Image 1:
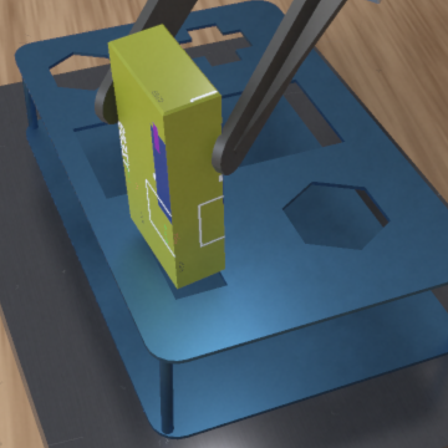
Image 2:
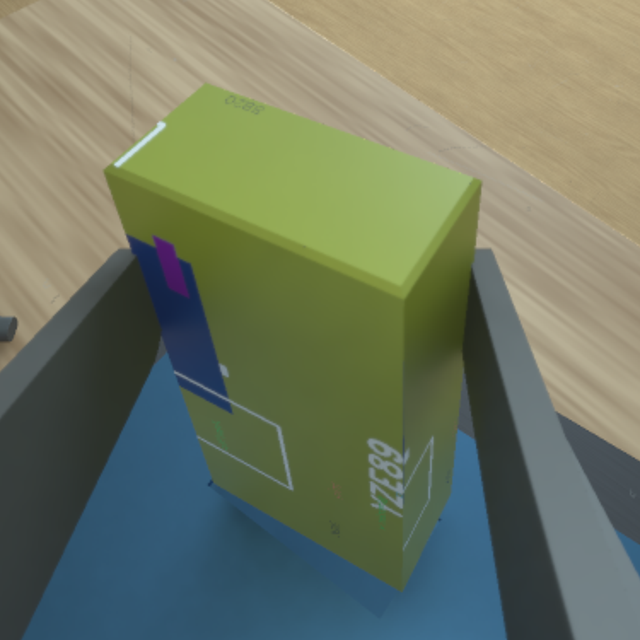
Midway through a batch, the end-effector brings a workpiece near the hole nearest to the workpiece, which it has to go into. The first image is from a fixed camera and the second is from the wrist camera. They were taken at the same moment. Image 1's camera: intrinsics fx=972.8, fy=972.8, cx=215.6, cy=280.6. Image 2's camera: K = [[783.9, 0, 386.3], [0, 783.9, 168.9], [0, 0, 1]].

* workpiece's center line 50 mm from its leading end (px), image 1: (169, 149)
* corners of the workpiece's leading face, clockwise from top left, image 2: (273, 408), (445, 497), (400, 587), (220, 483)
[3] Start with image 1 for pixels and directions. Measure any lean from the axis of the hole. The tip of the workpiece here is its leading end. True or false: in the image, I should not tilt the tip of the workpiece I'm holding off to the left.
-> False
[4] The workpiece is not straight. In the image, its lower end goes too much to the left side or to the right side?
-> right
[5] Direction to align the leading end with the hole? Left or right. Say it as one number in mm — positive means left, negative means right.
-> -2.0
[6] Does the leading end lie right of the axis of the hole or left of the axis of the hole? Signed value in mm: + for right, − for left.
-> -2.0
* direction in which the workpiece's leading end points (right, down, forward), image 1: [0.02, 0.63, 0.77]
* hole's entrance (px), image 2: (322, 501)
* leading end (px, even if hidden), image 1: (177, 243)
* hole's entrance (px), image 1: (182, 255)
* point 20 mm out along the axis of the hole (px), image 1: (181, 217)
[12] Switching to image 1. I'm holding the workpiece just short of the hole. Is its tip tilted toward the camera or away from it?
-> Away from the camera.
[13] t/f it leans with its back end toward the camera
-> true
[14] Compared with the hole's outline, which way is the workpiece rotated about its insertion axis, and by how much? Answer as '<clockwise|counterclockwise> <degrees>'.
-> counterclockwise 6
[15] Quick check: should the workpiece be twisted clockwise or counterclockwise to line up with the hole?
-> clockwise
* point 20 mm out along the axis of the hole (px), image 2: (315, 463)
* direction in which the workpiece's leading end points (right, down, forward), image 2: [0.01, 0.73, 0.68]
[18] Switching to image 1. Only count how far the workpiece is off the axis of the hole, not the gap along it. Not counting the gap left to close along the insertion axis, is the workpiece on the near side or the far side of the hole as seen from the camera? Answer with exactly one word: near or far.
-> far
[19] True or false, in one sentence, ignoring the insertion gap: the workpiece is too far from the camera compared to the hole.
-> True, it is too far from the camera.
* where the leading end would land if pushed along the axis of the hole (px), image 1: (177, 253)
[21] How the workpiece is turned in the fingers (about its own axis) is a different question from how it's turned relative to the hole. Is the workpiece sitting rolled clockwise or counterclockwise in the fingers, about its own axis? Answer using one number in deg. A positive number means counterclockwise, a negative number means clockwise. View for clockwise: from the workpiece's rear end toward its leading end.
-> -29
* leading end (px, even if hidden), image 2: (331, 490)
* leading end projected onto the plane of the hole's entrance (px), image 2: (333, 499)
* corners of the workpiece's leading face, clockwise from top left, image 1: (133, 219), (175, 202), (222, 269), (178, 288)
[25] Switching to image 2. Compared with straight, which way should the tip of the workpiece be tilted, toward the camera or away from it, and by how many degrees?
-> Away from the camera, 5°
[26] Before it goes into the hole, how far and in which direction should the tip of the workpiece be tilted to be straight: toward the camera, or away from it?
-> 5° away from the camera
